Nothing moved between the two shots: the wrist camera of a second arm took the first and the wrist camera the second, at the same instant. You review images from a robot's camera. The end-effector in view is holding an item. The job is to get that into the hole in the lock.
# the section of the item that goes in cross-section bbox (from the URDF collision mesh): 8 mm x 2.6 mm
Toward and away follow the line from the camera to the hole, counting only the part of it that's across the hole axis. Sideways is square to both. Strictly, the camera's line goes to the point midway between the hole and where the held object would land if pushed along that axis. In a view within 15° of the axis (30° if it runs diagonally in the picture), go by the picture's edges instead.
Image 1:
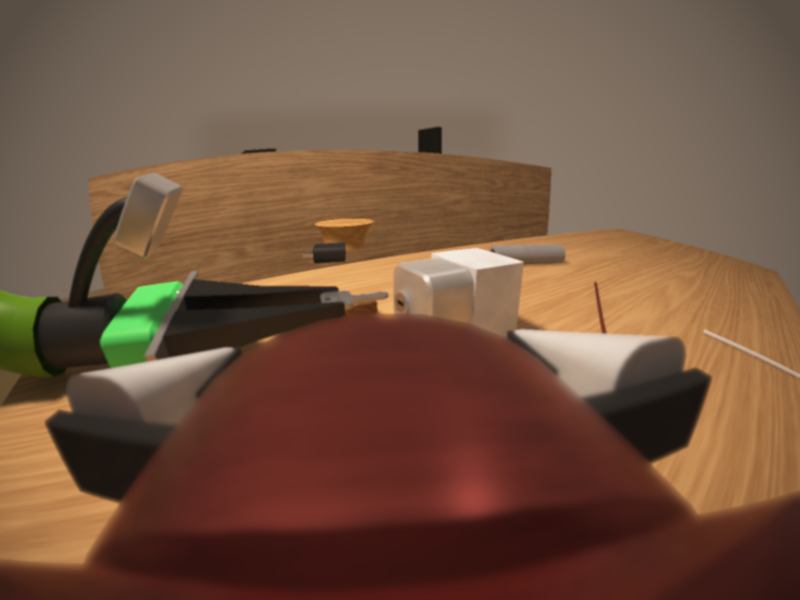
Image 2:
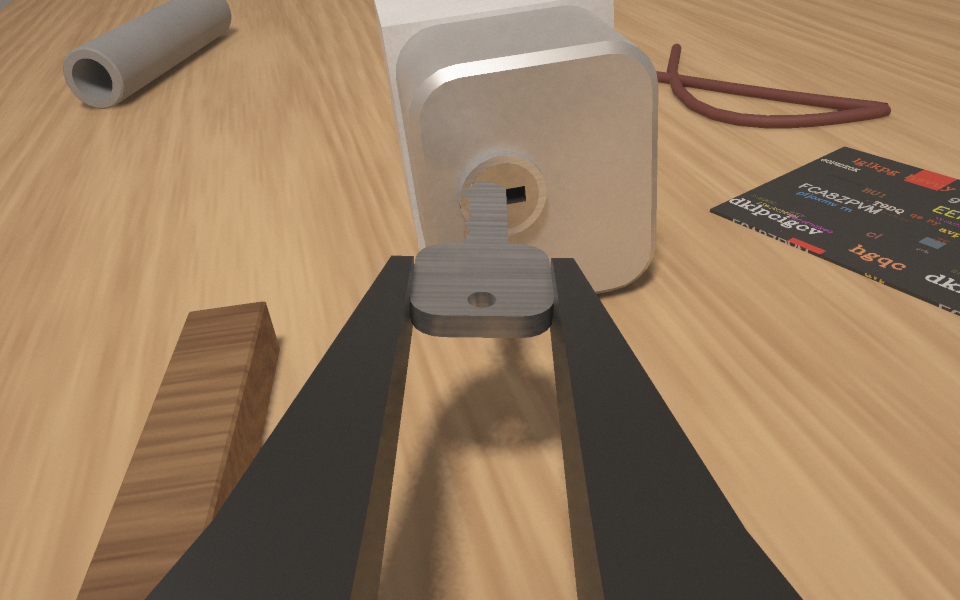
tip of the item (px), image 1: (388, 294)
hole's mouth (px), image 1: (400, 303)
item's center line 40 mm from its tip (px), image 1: (327, 301)
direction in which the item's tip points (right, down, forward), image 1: [0.95, -0.12, 0.29]
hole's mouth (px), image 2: (503, 197)
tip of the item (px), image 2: (483, 188)
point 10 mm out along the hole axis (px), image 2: (513, 219)
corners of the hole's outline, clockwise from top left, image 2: (480, 193), (524, 185), (526, 201), (482, 208)
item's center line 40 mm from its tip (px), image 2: (481, 310)
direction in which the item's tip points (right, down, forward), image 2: [0.01, -0.54, 0.84]
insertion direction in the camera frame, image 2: [-0.16, -0.52, 0.84]
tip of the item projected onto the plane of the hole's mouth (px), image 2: (477, 173)
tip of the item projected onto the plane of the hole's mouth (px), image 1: (397, 292)

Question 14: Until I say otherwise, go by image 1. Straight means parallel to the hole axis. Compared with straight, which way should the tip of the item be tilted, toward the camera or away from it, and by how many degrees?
Away from the camera, 9°

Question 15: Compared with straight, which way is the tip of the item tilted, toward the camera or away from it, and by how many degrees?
Toward the camera, 9°

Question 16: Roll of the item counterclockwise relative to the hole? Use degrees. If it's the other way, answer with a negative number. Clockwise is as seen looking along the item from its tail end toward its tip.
-7

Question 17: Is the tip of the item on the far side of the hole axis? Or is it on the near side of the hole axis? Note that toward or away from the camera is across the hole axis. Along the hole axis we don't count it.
far side

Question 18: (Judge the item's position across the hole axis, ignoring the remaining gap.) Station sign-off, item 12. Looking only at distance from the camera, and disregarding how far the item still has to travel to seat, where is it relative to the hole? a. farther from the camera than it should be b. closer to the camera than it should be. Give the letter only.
a

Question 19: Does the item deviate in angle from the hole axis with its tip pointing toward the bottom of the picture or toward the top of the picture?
down

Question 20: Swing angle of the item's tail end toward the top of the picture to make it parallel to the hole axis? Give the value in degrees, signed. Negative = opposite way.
-4

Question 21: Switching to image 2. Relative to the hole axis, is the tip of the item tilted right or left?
right

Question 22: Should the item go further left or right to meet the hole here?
right

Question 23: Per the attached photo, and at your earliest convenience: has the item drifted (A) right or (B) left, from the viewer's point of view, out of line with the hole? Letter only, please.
B
